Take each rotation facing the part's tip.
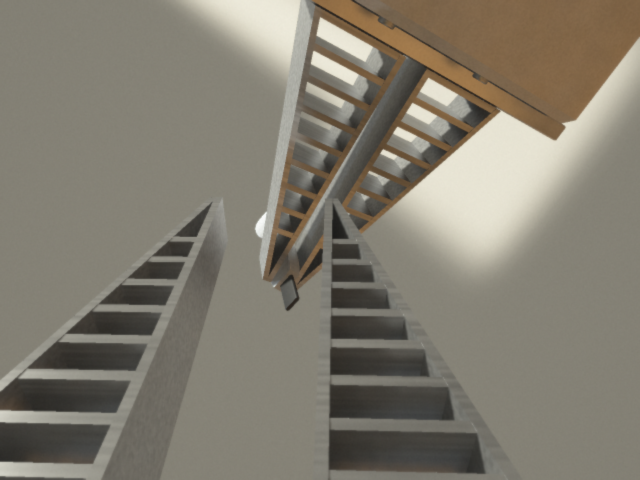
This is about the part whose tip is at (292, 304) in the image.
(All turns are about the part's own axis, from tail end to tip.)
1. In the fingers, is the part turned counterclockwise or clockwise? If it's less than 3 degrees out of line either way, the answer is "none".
Clockwise
